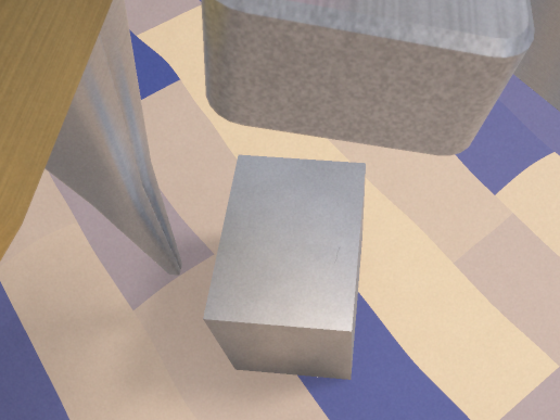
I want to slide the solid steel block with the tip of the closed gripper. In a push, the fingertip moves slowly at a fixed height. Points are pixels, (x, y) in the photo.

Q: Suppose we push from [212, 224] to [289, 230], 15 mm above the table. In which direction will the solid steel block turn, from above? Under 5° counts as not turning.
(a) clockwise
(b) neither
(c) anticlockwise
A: a
